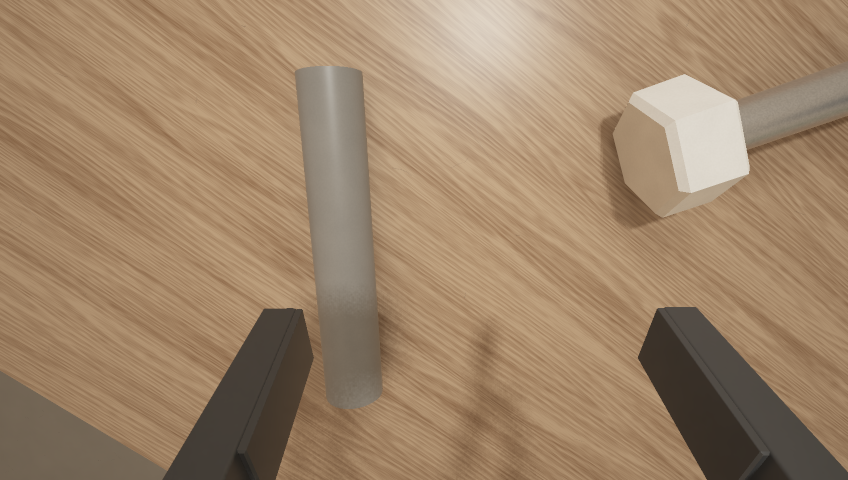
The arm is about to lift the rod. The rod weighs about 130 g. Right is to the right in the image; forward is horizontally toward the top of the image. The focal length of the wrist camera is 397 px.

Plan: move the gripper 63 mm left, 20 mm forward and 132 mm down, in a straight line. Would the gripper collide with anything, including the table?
No

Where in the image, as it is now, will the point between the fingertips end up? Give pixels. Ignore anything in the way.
(332, 191)

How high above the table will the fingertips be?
10 mm

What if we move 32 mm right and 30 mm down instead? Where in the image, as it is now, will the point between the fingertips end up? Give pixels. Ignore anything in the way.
(572, 290)

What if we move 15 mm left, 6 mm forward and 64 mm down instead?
(417, 244)
